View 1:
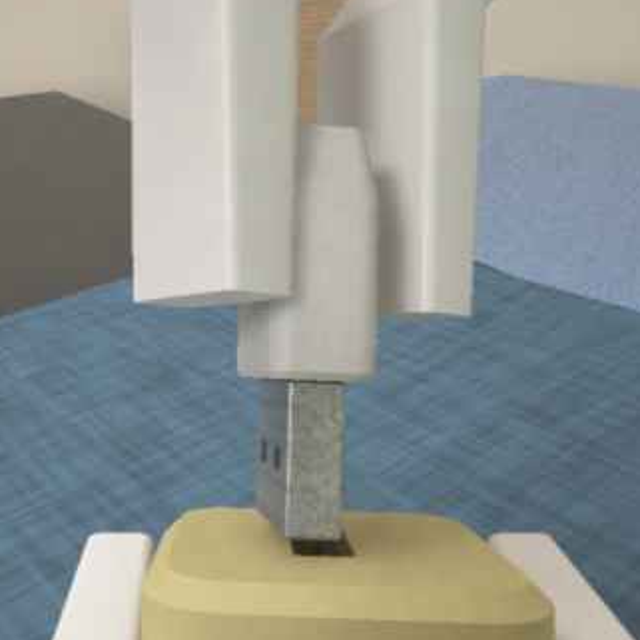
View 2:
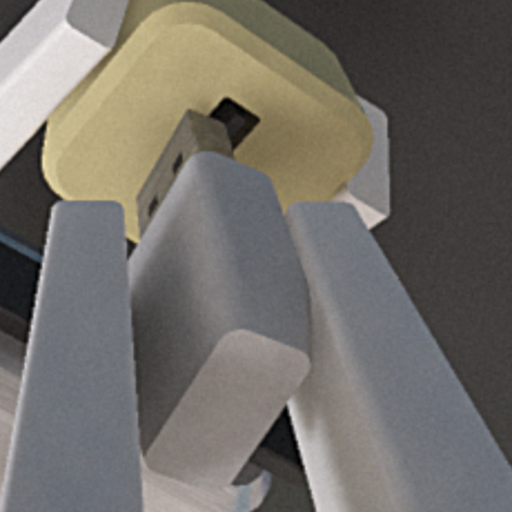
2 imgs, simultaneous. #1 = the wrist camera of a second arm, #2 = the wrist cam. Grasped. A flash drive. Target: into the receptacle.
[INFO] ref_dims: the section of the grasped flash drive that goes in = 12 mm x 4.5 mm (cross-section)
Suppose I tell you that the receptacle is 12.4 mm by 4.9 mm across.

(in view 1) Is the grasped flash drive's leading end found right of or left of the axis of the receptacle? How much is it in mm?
Left, 1.9 mm
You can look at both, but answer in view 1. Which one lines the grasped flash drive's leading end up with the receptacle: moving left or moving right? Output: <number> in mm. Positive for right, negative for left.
1.9
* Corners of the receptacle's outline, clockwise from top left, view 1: (285, 520), (337, 522), (357, 557), (293, 555)
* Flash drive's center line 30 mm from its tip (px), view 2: (222, 391)
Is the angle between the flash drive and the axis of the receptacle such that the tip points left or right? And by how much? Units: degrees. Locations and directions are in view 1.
Left, 1°
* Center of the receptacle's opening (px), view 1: (317, 537)
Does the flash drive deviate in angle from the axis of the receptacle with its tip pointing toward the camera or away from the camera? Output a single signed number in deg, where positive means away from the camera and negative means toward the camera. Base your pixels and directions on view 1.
-2
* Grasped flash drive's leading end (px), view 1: (294, 524)
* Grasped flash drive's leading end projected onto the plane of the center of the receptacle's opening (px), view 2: (178, 153)
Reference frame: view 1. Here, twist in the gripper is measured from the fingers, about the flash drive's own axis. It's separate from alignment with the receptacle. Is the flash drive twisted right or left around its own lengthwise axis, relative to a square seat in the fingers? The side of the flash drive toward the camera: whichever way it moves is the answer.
Left
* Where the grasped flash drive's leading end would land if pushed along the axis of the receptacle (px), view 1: (294, 542)
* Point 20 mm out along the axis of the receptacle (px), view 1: (319, 303)
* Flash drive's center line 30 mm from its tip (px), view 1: (305, 171)
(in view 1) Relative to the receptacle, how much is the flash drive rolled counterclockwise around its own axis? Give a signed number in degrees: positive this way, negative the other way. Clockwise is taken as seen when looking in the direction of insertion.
10
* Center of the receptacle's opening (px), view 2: (207, 148)
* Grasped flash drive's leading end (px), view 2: (179, 161)
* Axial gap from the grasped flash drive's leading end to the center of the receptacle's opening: 1.5 mm
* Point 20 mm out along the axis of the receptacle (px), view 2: (229, 279)
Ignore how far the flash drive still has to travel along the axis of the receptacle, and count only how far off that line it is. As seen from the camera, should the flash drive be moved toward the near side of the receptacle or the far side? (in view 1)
far
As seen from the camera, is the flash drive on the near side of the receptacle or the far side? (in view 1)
near
